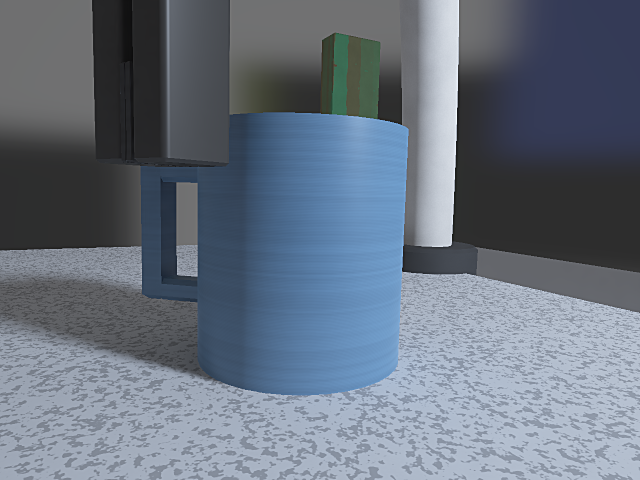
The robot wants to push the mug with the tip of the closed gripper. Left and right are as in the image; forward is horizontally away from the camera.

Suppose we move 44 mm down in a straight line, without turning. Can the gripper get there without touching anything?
Yes
